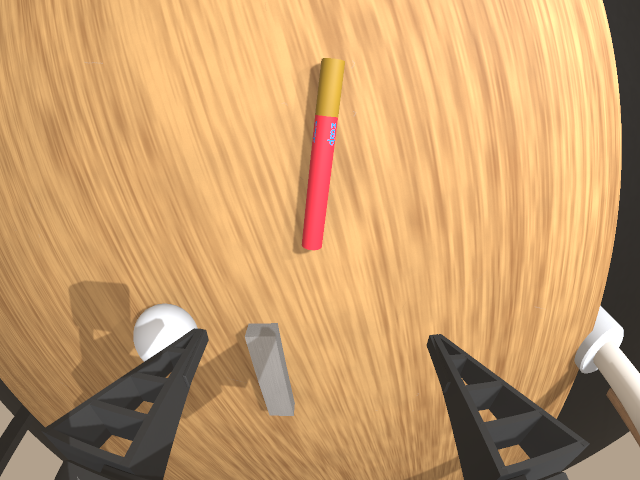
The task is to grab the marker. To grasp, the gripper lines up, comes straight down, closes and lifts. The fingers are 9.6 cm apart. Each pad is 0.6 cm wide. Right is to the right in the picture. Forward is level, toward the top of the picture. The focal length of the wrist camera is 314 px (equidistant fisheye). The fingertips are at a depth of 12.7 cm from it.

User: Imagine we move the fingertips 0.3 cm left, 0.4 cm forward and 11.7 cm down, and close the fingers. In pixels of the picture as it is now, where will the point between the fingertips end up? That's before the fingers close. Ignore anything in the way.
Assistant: (316, 226)

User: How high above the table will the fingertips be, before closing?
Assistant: 1.6 cm

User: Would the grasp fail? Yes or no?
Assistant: Yes
